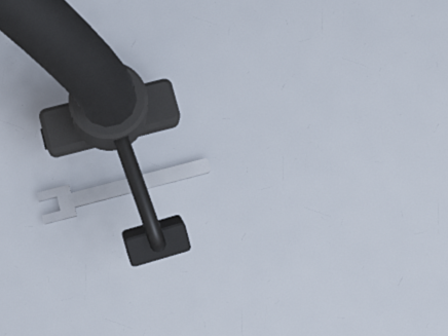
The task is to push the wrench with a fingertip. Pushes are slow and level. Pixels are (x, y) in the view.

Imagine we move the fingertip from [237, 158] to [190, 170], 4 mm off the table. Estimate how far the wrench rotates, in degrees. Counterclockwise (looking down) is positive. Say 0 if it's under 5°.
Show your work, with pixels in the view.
In the view, it goes mostly left.
The center of mass is at [117, 188].
The push's line passes through the center of mass.
Pushing left, through the center of mass, slides it with almost no turn.
Answer: 0
